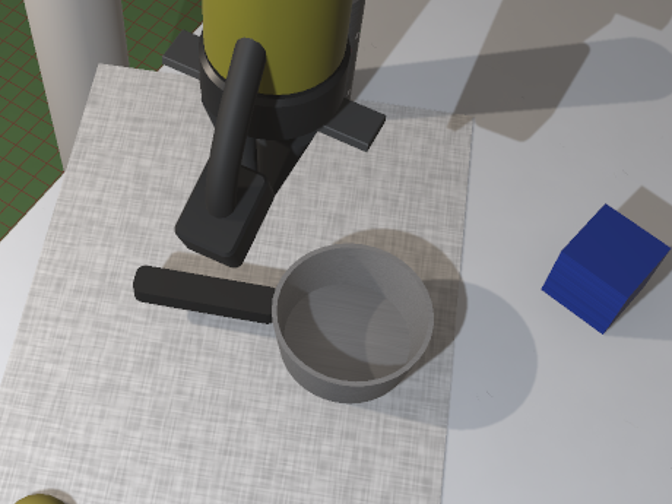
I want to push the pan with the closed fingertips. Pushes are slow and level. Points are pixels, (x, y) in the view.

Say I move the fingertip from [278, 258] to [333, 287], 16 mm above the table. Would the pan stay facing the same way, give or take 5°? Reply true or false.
false

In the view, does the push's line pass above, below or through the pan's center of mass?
Above it

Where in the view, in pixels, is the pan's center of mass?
[336, 328]

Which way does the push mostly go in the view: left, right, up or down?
right
